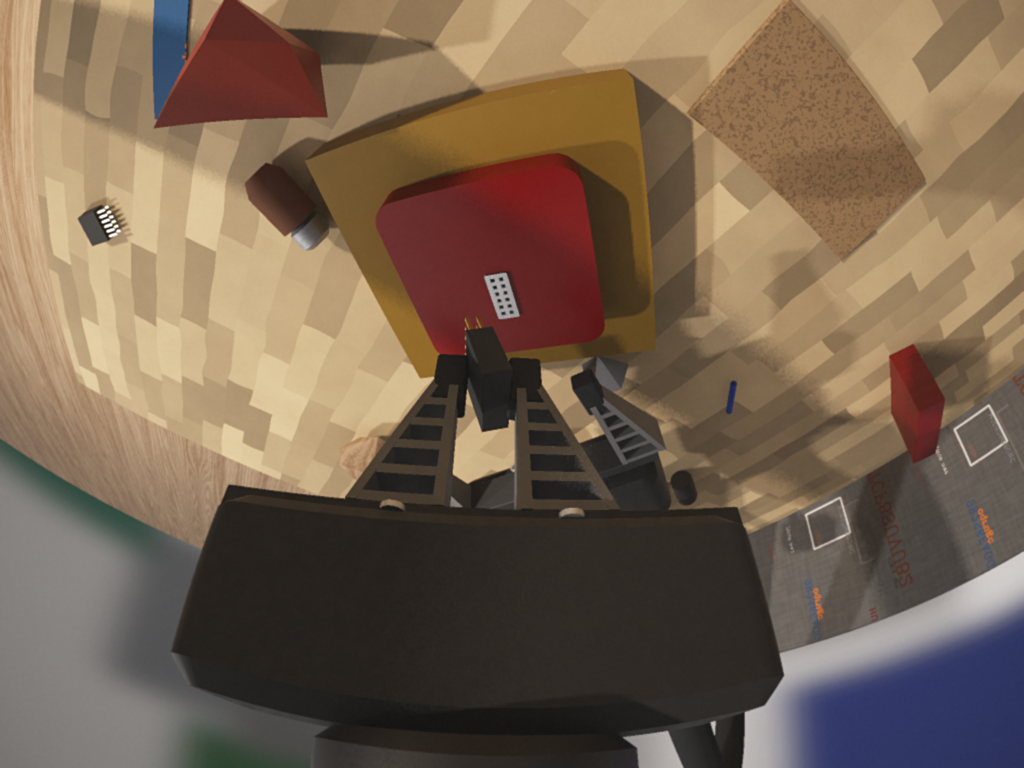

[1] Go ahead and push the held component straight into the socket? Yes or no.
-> No. Tilt the held component's rear end 19° left and 10° farther from the camera, pivoting on its tip. Roll it 18° counterclockwise, as seen from its rear end. Move the held component 8.5 mm right and 15.3 mm farther from the camera. Then push it straight in.

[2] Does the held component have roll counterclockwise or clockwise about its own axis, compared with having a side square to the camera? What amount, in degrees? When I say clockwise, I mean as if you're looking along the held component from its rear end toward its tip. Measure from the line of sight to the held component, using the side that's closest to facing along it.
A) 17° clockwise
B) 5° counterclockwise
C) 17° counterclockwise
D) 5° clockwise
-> A
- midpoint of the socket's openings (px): [502, 296]
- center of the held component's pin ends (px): [472, 340]
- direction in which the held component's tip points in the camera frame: [-0.29, -0.64, 0.71]
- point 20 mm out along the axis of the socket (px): [498, 329]

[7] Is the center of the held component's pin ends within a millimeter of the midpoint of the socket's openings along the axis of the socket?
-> no
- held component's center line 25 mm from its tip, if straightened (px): [461, 401]
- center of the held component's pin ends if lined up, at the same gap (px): [493, 375]
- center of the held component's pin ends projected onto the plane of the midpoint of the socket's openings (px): [485, 263]
